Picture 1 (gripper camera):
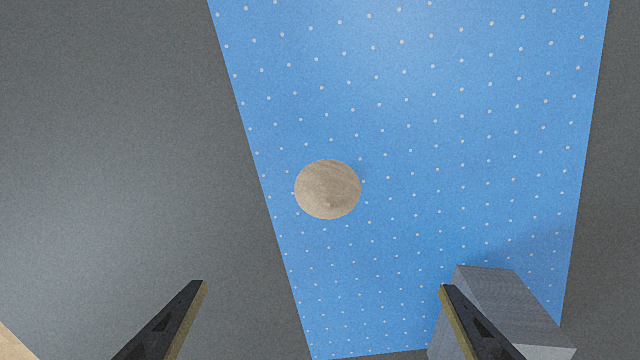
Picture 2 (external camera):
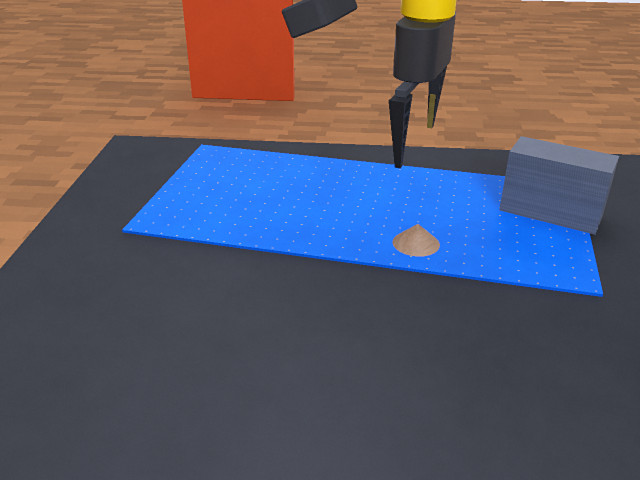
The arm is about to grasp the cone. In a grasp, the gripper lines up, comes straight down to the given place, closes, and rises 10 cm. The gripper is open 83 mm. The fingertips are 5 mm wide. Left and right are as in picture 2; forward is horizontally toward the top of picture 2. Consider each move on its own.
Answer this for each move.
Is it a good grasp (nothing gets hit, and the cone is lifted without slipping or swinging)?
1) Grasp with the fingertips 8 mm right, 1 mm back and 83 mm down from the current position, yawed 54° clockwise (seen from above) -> No
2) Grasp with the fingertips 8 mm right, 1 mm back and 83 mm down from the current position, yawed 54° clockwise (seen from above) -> No
